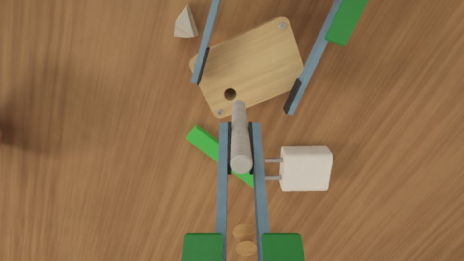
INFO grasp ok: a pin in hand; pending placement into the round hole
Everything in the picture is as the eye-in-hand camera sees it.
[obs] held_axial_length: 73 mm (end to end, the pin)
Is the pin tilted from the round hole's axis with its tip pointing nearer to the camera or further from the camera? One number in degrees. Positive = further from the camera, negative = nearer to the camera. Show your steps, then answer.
If it were straight, the pin would be seen about 18° from end-on
It's seen about 18° from end-on
Its back end leans 18 - 18 = 0°
=> 0

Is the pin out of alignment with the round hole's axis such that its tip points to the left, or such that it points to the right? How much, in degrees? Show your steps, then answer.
Tip at (238, 105)
50 mm back along its center line: (240, 139)
If it were straight, that would be at (240, 139)
The difference has a component of 0.6 px to the left
At about 2.13 px/mm, that's 0.6 / 2.13 = 0.3 mm
Its back end leans asin(0.3 / 50) = 0° that way
=> 0 deg

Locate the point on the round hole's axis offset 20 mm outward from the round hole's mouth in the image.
(230, 102)

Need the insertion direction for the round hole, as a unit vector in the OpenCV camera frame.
[0.00, -0.41, 0.91]

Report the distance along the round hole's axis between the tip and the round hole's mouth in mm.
Can't tell exactly from this far: about 21 to 41 mm. A closer look would help.

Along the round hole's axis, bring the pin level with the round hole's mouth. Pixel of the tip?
(237, 94)
